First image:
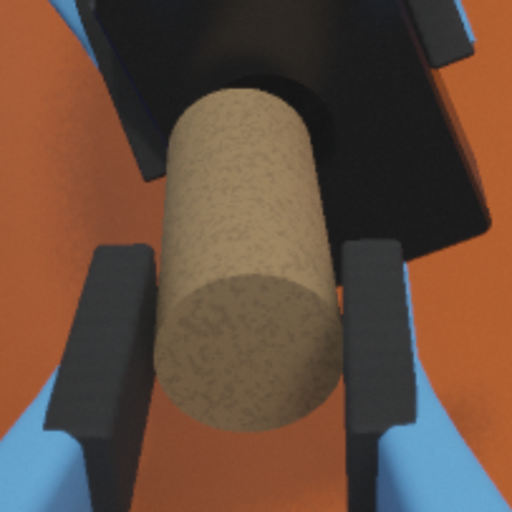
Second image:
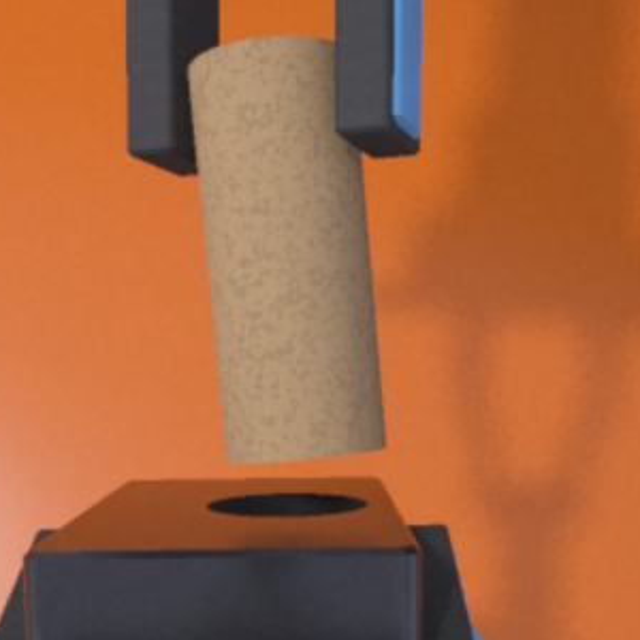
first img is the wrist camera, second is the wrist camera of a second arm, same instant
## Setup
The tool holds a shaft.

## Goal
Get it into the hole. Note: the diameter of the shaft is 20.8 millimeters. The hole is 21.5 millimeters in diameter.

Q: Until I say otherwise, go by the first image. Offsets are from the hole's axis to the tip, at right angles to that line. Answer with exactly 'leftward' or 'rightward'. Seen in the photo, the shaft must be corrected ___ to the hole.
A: rightward

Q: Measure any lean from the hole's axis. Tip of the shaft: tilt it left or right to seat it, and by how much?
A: Right by 5°

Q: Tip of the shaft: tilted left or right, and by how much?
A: Left by 5°

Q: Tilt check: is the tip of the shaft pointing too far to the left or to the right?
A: left
